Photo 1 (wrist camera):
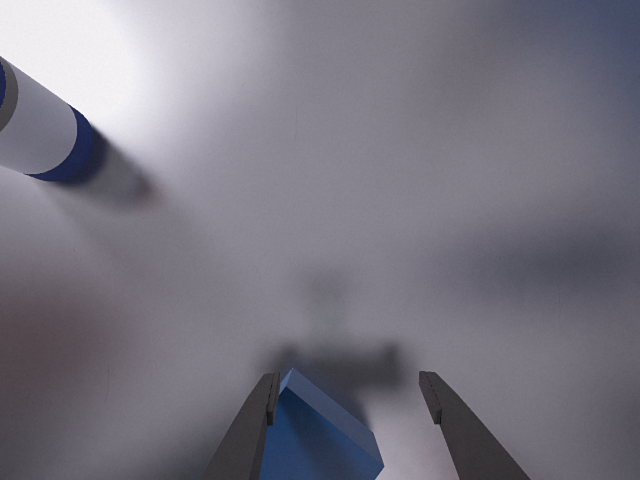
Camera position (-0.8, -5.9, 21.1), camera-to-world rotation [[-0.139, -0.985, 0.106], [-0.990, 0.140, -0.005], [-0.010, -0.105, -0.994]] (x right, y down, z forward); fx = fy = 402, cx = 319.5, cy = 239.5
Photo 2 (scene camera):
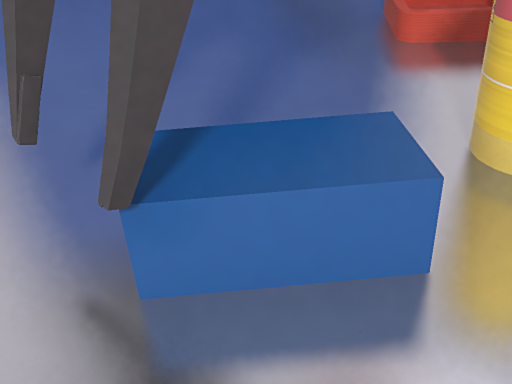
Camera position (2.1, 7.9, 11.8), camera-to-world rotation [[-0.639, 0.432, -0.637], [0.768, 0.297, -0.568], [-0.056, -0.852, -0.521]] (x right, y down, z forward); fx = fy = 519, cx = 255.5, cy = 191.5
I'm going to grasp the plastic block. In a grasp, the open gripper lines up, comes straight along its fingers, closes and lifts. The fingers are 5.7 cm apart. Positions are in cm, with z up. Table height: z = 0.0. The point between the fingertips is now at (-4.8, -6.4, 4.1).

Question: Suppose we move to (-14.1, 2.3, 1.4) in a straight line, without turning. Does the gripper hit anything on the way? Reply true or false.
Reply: true
